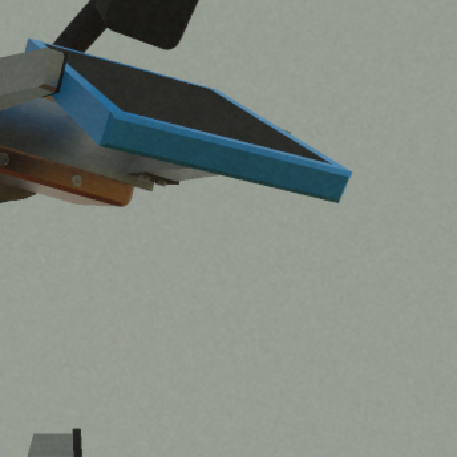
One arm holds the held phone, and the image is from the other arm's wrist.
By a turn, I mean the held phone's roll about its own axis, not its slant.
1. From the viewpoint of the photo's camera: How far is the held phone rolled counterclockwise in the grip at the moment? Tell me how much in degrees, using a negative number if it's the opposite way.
3

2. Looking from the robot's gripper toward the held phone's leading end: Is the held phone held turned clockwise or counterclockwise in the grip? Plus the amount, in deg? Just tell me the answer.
3 degrees clockwise
